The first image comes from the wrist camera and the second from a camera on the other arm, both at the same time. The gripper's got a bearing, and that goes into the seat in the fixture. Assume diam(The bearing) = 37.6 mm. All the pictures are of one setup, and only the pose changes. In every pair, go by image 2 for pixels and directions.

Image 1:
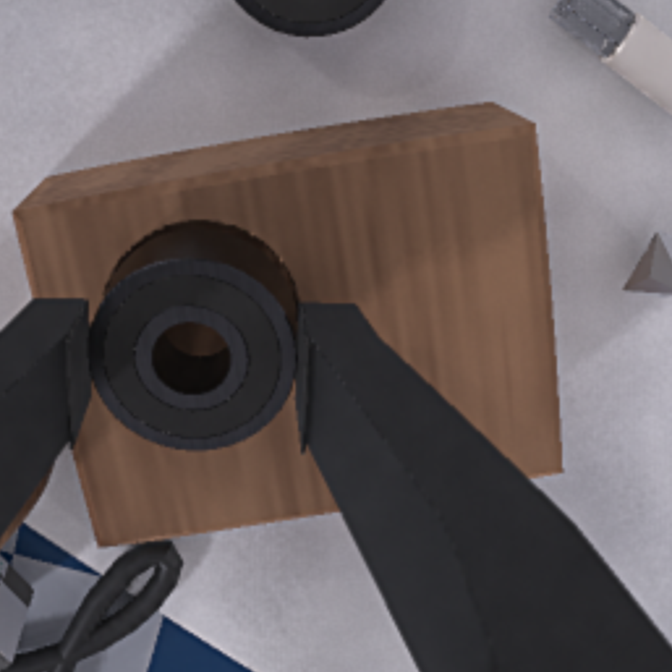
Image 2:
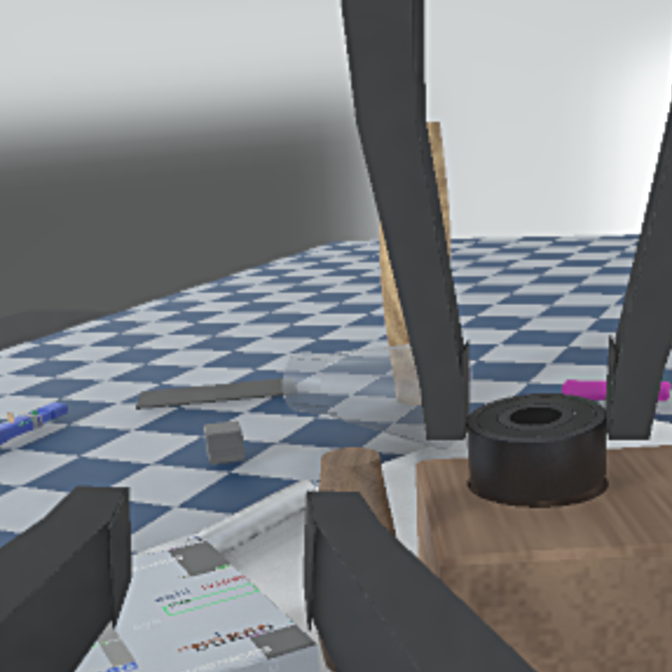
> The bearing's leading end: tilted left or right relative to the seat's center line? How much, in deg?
3° right
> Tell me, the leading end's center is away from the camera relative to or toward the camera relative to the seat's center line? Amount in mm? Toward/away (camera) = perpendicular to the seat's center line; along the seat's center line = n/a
0.1 mm toward
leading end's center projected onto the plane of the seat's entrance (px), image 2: (536, 482)

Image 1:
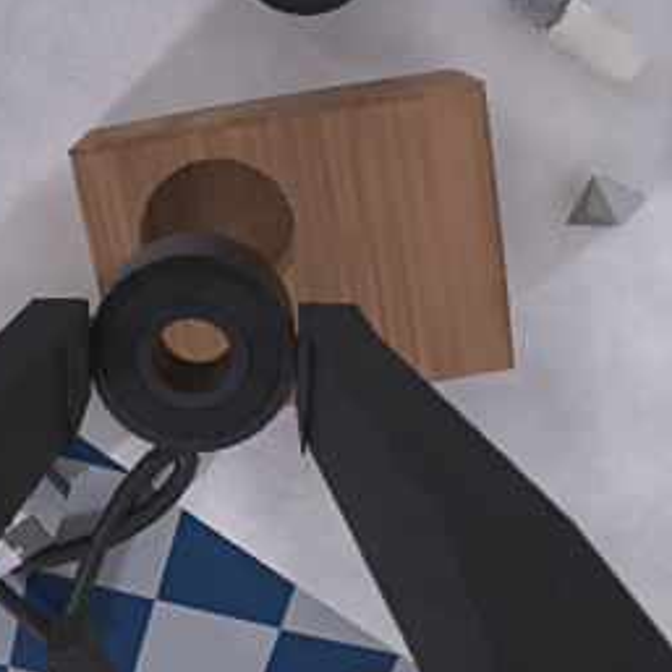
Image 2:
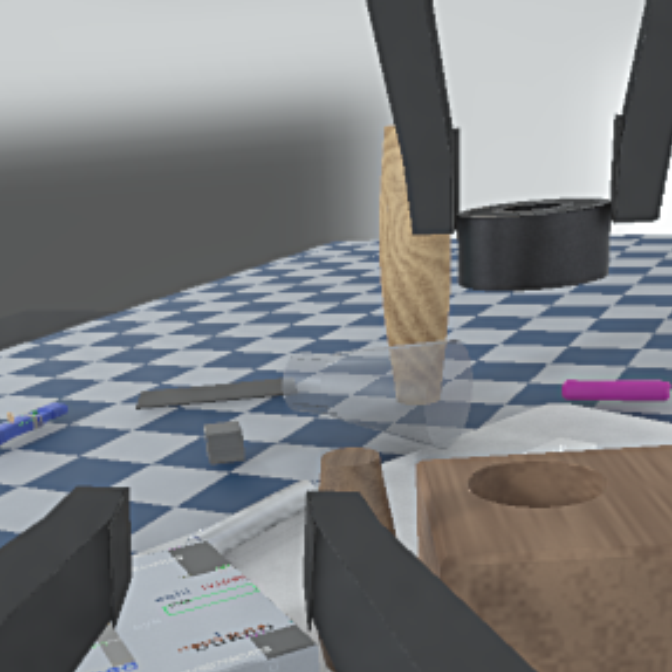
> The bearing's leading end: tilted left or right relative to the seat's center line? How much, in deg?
1° right
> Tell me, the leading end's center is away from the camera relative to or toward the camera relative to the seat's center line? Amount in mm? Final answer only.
4.1 mm toward
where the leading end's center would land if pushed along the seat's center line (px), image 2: (526, 487)
